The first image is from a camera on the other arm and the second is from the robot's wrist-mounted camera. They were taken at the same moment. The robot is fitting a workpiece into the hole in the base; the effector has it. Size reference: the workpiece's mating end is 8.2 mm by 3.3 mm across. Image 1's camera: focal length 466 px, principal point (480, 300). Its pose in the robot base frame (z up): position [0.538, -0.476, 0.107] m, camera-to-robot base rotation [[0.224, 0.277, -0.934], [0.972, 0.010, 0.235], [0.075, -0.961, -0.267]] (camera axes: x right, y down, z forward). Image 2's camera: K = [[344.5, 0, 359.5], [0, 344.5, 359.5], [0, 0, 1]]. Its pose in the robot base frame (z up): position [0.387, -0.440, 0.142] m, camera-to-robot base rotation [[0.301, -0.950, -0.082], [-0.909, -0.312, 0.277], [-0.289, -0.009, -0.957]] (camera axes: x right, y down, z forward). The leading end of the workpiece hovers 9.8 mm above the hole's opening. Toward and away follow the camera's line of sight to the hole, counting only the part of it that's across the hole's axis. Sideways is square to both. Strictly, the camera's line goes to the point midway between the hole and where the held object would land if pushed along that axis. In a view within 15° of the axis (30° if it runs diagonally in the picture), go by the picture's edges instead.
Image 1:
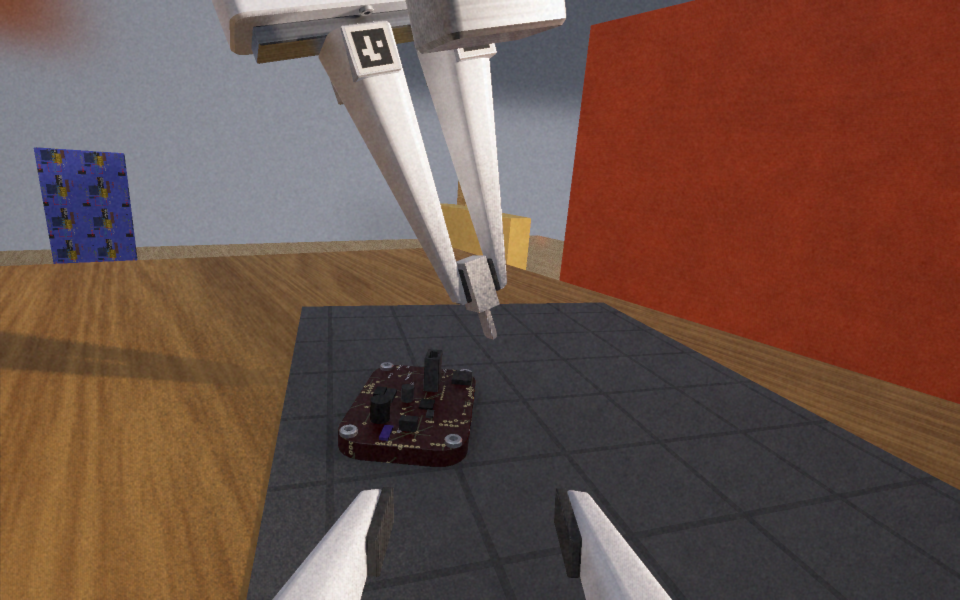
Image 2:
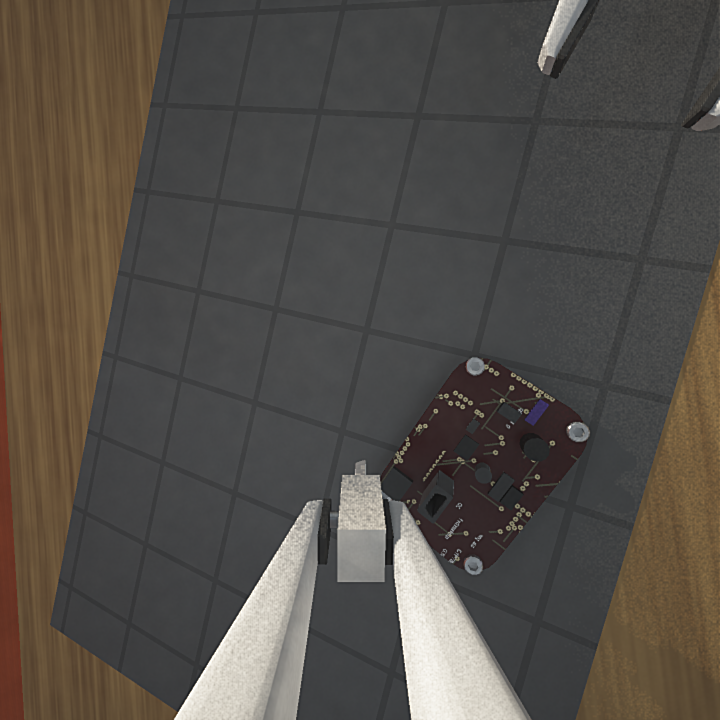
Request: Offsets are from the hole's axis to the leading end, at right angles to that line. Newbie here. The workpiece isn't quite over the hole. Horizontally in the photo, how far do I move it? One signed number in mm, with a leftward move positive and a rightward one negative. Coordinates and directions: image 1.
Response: +26.2 mm
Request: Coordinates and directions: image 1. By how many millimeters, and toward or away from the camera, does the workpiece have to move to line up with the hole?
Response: 1.2 mm toward the camera.
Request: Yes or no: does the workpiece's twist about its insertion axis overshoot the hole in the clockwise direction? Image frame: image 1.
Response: No
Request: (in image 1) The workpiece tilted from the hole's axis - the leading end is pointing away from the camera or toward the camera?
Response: toward
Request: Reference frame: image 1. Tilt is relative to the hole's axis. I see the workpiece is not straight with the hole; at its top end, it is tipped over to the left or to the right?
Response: It is tipped to the left.
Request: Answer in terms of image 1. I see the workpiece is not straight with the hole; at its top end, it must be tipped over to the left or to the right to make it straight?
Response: It must be tipped to the right.
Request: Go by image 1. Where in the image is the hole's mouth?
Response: (433, 354)
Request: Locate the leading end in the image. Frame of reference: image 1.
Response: (492, 337)
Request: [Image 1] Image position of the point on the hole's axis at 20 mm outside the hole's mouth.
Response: (435, 313)
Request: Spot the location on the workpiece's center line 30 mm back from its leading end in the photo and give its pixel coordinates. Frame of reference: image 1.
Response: (473, 275)
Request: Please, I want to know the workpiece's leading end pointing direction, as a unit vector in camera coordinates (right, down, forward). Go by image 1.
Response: [0.28, 0.93, 0.23]
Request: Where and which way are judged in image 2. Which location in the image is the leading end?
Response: (360, 469)
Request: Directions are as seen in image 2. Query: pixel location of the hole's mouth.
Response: (434, 504)
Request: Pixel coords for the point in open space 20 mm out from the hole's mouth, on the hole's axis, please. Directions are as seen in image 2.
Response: (429, 532)
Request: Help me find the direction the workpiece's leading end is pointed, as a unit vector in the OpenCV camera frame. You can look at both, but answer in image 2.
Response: [-0.01, -0.19, 0.98]
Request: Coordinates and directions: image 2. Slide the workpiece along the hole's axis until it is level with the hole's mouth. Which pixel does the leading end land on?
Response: (368, 461)
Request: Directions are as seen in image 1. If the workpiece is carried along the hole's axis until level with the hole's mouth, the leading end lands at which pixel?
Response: (490, 357)
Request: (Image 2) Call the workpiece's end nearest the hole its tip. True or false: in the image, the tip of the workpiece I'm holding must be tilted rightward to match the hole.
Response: True
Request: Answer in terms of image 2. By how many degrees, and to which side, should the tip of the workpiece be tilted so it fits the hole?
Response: 20° to the right
